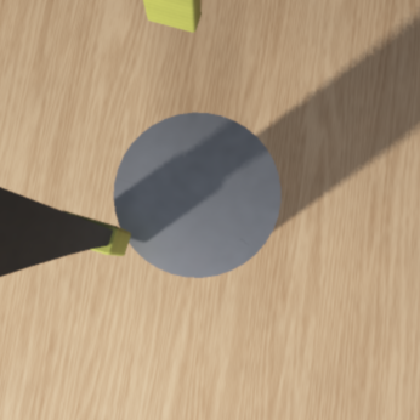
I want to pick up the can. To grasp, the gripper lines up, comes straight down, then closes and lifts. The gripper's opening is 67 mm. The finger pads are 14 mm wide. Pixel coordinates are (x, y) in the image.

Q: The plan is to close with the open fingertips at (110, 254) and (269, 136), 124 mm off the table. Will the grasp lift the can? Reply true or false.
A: true
